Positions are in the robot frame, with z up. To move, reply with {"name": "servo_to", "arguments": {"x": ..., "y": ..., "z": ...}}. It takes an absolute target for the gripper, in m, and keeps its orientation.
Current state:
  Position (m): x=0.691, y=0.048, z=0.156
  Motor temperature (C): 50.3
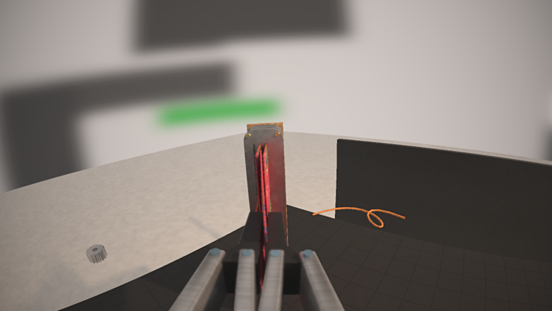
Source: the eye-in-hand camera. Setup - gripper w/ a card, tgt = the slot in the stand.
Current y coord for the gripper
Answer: 0.048 m

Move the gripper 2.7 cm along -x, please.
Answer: {"name": "servo_to", "arguments": {"x": 0.664, "y": 0.048, "z": 0.156}}

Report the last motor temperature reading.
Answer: 50.3 C
